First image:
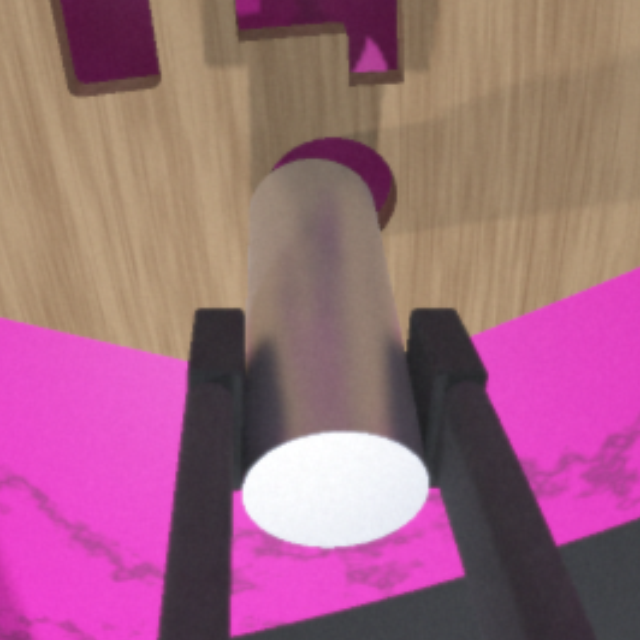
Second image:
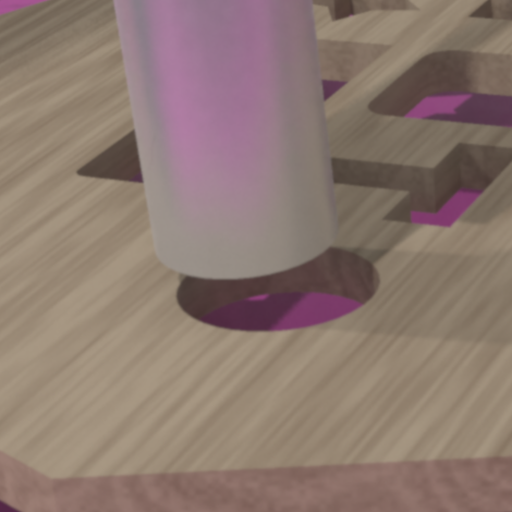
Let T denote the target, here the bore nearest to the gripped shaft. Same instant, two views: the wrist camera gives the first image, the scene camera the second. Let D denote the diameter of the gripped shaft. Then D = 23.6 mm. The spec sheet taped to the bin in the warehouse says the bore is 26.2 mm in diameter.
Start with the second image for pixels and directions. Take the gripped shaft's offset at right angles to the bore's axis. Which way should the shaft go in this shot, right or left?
It should go right.
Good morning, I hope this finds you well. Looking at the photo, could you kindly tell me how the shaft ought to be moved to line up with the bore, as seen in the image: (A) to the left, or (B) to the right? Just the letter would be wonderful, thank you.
B
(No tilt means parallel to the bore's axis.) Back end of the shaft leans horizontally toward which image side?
Left
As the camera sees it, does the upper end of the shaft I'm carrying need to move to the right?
Yes
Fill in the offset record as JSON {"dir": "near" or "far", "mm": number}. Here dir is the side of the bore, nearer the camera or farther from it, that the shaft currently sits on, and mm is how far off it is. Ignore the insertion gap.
{"dir": "far", "mm": 2.3}
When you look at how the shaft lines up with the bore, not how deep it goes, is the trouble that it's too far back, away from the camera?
Yes
